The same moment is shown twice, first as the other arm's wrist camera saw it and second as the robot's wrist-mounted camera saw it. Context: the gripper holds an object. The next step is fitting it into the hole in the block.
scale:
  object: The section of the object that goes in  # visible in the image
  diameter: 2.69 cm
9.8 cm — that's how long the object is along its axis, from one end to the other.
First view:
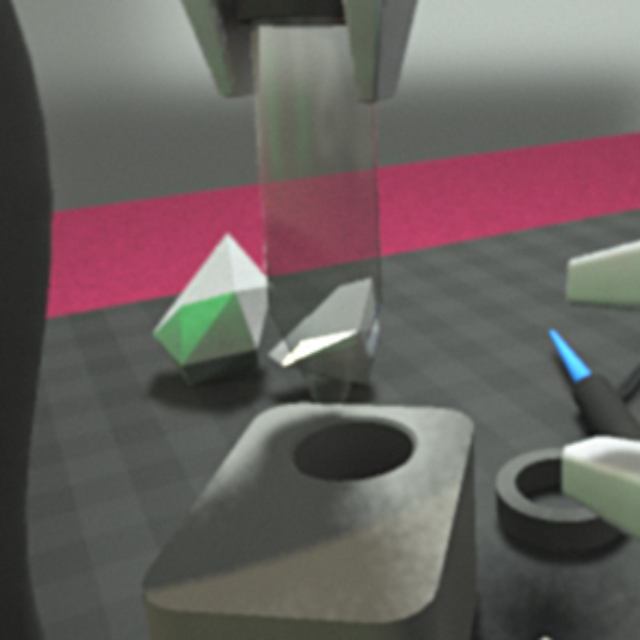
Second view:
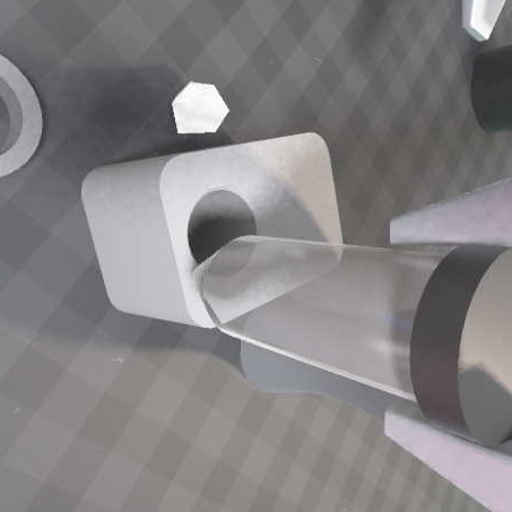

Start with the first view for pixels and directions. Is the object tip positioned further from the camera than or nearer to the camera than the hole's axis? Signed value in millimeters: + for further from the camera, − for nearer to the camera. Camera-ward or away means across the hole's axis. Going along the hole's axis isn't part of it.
16.6
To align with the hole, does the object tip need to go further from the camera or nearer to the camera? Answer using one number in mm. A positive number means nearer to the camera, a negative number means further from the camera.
16.6
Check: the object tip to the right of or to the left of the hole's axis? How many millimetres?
4.6 mm left
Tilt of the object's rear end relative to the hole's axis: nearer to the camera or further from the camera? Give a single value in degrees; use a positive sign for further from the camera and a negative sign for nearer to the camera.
8
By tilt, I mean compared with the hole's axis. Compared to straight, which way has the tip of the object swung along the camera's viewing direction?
Toward the camera
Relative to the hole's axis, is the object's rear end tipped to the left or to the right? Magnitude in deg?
1 degree right
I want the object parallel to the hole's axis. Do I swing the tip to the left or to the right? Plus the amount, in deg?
1 degree right
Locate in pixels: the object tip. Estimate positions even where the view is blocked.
[330, 401]
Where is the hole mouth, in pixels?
[353, 446]
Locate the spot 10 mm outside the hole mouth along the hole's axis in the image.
[350, 406]
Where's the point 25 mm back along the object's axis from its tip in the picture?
[325, 300]
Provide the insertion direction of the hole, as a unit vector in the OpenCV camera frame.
[0.02, 0.95, 0.30]
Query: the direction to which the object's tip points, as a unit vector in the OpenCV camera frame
[0.02, 0.98, 0.17]
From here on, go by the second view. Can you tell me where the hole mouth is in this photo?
[226, 233]
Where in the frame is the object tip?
[202, 276]
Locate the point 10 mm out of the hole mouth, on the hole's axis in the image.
[247, 233]
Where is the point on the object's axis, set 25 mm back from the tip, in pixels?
[251, 287]
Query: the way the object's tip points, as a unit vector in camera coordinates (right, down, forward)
[-0.68, -0.08, 0.72]
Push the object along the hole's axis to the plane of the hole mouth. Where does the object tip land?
[195, 275]
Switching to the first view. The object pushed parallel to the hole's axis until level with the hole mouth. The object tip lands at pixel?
[331, 414]
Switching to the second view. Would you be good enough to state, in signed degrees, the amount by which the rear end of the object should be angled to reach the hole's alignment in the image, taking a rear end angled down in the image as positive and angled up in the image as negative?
-3°
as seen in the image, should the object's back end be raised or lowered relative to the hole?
it should be raised.
